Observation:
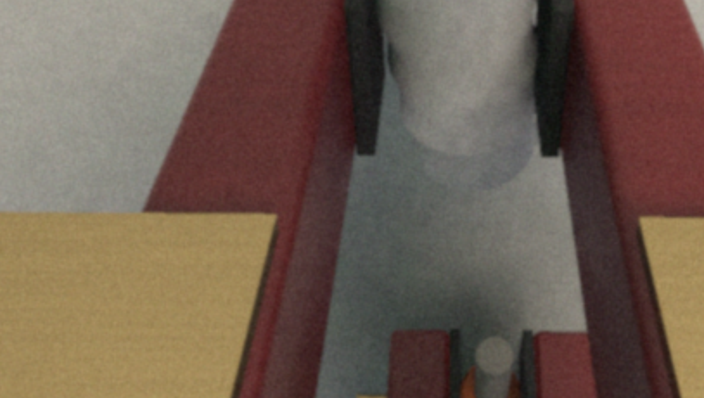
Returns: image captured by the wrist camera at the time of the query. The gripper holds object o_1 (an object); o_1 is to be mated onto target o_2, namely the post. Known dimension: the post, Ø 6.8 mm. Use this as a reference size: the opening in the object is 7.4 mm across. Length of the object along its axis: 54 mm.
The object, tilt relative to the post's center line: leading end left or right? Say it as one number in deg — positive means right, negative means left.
5
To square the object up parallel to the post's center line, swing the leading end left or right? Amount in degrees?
5 deg left
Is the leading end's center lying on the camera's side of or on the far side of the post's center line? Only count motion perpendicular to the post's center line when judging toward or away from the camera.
Far side
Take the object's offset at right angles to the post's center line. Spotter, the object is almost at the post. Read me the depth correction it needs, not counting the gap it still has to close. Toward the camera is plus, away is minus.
+10 mm
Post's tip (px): (494,355)
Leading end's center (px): (474,139)
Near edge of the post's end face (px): (493,374)
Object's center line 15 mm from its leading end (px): (465,74)
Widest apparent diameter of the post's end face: 38 px
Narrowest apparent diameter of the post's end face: 36 px
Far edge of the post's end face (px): (495,337)
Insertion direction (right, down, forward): [0.00, 0.65, 0.76]
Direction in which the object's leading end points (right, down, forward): [0.10, 0.64, 0.76]
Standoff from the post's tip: 55 mm
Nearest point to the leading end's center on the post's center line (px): (510,205)
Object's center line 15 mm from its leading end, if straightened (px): (477,73)
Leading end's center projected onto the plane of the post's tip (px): (469,300)
